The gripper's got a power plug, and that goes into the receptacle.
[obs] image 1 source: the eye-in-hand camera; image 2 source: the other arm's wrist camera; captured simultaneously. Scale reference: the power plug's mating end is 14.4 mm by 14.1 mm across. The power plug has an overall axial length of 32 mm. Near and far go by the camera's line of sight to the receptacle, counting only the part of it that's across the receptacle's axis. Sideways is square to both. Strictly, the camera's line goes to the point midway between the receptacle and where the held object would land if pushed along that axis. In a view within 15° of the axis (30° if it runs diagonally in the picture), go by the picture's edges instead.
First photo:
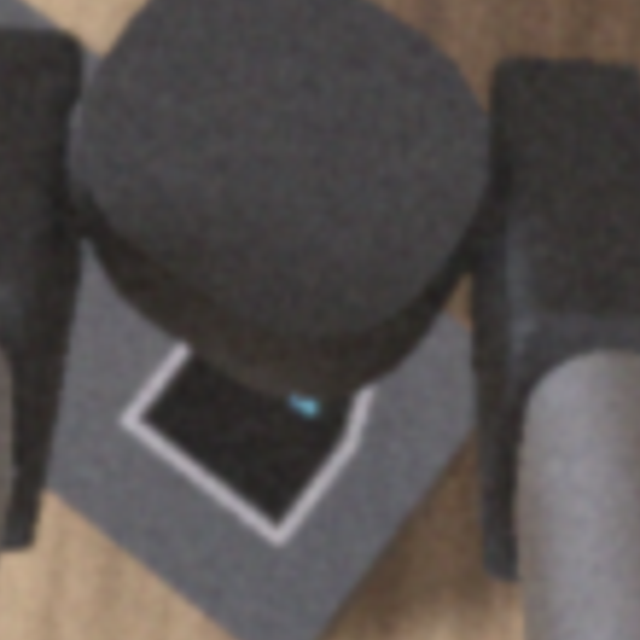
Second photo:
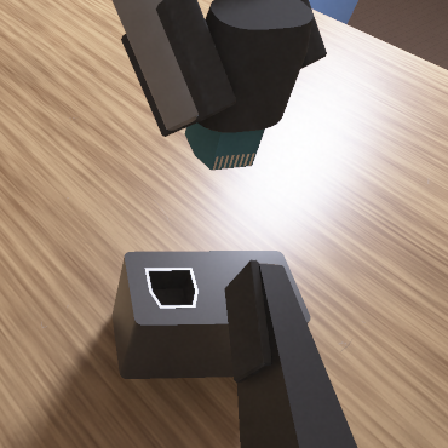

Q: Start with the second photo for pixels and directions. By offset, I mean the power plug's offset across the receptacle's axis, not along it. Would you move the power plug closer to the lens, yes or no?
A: No
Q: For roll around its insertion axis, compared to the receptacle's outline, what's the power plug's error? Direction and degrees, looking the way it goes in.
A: Counterclockwise 4°
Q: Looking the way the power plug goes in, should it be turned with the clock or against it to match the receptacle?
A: With it
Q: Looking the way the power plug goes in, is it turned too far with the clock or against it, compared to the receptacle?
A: Against it
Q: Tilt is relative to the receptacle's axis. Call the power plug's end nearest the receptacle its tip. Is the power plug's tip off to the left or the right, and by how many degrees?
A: The right, 3°
